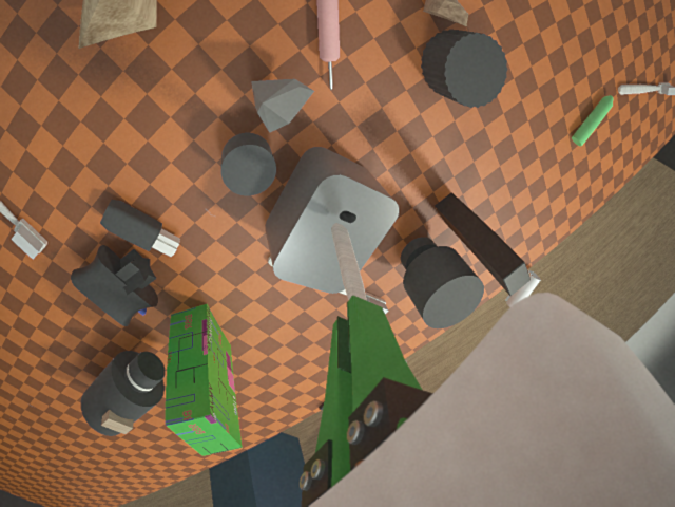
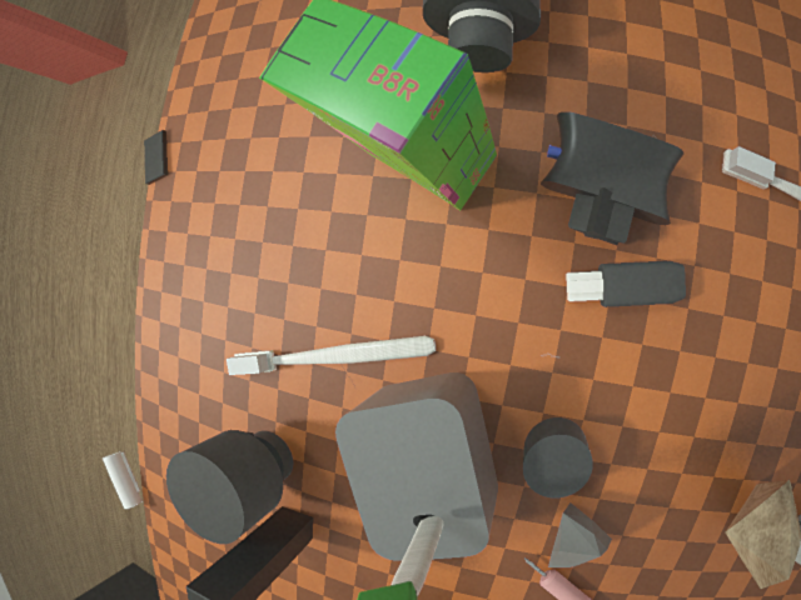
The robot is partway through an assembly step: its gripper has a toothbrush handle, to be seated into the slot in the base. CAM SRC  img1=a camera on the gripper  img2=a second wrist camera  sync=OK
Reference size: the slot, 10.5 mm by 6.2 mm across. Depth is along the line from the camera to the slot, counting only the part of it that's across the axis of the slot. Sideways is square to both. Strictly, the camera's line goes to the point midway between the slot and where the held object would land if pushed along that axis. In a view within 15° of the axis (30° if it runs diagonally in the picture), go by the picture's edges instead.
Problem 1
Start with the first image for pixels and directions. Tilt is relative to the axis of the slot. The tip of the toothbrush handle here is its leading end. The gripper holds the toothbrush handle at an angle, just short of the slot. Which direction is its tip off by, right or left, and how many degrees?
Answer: Right, 7 degrees

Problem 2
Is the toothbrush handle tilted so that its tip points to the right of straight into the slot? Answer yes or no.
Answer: yes

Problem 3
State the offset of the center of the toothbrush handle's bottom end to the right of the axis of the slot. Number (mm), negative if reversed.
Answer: -6.9

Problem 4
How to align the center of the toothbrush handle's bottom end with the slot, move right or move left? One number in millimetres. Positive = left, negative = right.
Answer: -6.9

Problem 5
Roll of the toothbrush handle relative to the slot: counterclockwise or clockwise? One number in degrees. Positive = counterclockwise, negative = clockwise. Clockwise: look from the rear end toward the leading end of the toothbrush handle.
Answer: +2
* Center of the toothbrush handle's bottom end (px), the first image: (338, 226)
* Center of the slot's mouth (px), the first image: (348, 216)
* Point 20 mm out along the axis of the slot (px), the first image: (359, 236)
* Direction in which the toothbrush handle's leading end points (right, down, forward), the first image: [-0.14, -0.63, 0.77]
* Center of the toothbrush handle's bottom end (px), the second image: (433, 519)
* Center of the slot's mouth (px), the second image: (425, 521)
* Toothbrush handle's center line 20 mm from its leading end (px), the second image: (423, 543)
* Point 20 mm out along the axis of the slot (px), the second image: (412, 548)
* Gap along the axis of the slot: 7.0 mm
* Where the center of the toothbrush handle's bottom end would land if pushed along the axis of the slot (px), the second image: (437, 511)
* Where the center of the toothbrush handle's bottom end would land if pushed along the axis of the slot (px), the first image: (334, 219)

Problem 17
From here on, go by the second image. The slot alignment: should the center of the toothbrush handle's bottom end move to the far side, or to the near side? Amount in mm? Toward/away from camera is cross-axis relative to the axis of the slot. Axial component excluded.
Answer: Far side, 6.9 mm

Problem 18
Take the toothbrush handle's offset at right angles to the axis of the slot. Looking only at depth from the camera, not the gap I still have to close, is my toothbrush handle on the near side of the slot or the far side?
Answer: It's on the near side.

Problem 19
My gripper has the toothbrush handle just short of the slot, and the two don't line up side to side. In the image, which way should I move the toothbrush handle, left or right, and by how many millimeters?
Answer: Left, 2.7 mm

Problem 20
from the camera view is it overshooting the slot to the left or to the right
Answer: to the right
